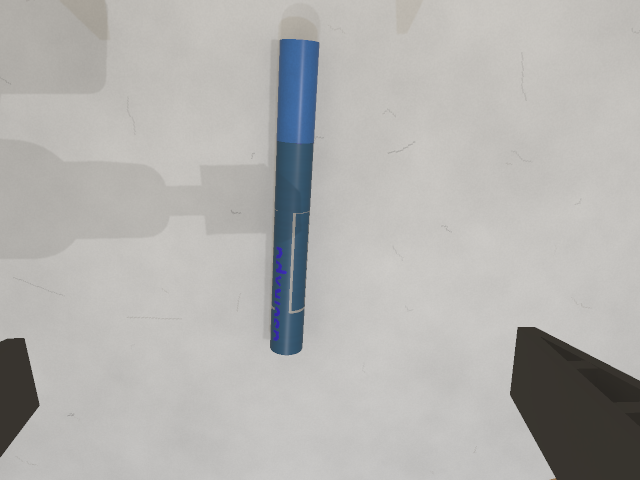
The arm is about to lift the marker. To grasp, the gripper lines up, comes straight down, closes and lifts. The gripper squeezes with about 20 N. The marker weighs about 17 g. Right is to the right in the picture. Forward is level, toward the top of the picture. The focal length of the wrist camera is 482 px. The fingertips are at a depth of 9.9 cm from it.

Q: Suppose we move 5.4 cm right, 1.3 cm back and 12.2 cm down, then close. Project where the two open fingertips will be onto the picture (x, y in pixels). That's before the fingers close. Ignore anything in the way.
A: (306, 247) and (522, 242)

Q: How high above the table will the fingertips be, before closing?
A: 1.0 cm

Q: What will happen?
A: A finger hits the marker on the way in.
